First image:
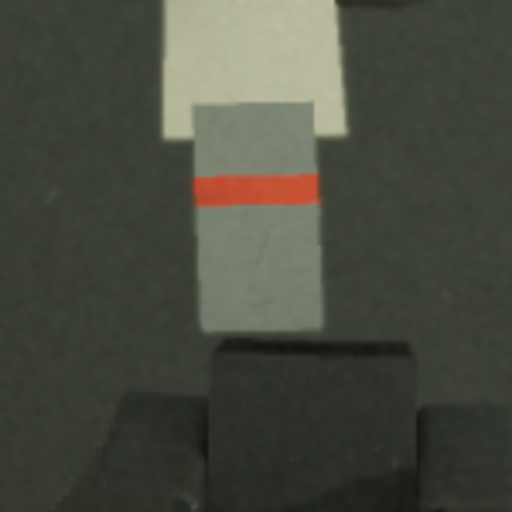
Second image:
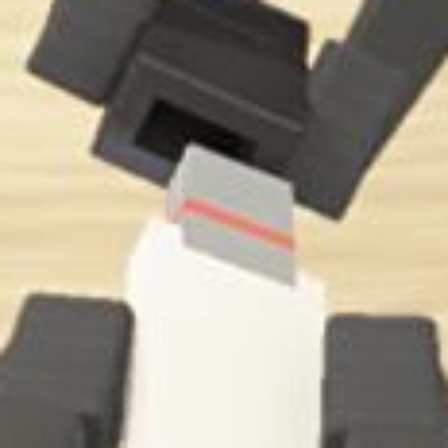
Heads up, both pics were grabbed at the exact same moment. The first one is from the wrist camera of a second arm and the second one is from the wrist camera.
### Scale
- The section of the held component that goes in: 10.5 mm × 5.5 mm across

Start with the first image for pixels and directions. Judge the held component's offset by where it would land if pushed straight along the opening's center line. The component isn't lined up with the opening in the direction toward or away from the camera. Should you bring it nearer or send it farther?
Nearer
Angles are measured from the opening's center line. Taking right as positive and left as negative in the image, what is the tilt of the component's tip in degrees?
3°
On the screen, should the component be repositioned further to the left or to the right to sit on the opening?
It should be repositioned further to the right.
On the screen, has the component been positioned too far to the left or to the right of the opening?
It has been positioned too far to the left.
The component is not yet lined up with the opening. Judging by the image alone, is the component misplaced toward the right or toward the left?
Toward the left
